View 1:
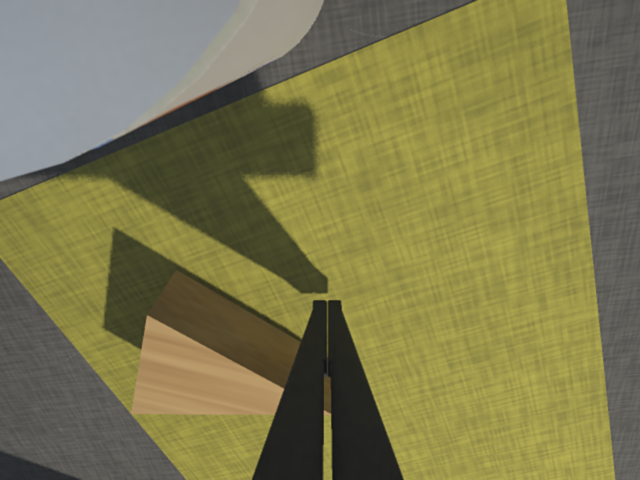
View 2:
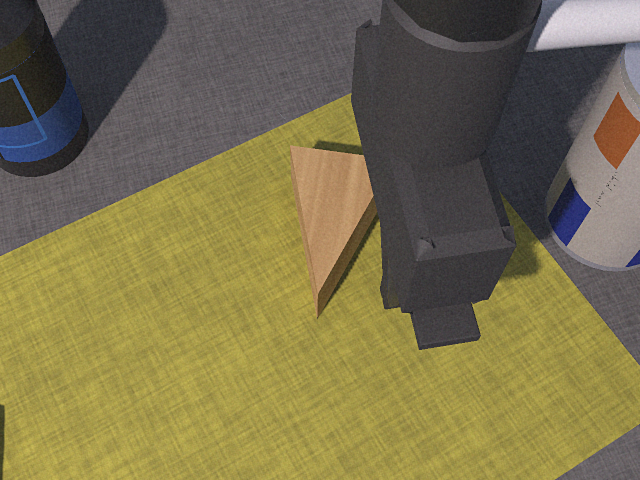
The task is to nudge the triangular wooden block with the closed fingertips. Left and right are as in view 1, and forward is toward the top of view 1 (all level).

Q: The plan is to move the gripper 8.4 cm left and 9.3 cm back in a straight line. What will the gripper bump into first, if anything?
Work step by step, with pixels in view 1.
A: Path of the gripper's tip: (327, 308) to (168, 449)
Height above the table: 0.9 cm to 0.9 cm
After 2.1 cm, a finger hits the triangular wooden block at (271, 383).
Answer: The triangular wooden block
